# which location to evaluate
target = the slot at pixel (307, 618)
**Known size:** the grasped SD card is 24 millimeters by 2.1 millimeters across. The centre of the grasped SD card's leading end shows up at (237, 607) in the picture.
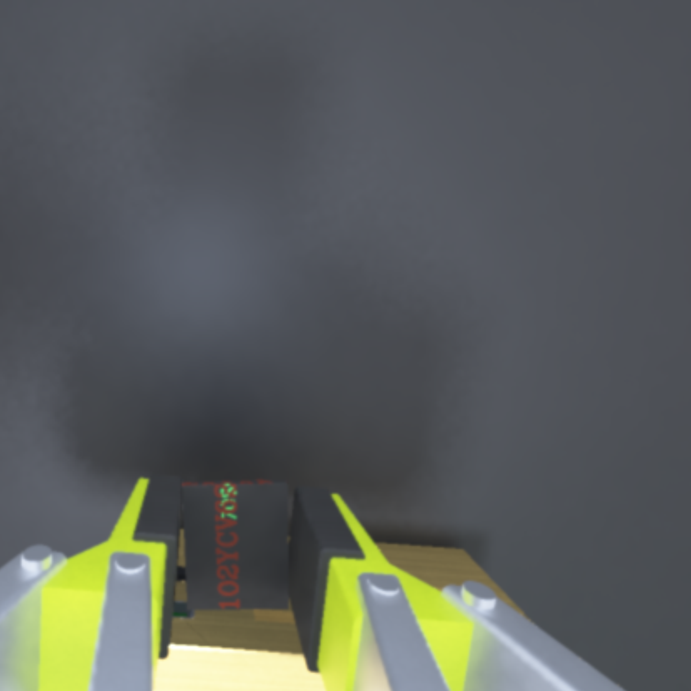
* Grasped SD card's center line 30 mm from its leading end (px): (234, 490)
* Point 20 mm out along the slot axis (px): (315, 541)
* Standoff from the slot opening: 2.4 mm
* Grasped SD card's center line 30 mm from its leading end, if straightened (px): (248, 488)
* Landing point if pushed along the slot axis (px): (236, 616)
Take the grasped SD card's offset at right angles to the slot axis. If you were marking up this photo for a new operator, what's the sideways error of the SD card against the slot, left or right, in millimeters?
Left, 16.5 mm
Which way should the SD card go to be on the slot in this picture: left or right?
right
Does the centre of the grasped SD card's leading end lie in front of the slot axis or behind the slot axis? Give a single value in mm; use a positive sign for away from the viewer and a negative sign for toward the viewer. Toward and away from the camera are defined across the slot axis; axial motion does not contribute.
-4.7
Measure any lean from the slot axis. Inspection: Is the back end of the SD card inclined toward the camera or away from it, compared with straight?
The back end is inclined 4° toward the camera.
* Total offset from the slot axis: 17.2 mm
